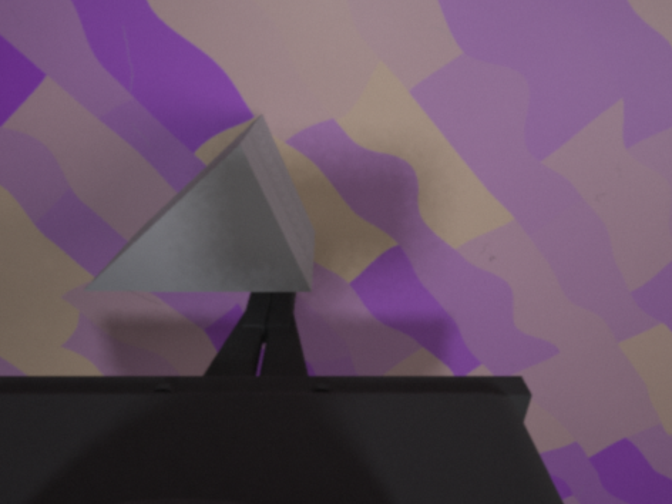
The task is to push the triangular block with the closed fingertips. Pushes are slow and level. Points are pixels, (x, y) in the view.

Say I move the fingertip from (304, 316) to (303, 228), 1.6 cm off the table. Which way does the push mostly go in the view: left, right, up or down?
up

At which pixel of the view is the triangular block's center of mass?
(225, 218)

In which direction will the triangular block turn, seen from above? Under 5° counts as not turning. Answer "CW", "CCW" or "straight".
CCW
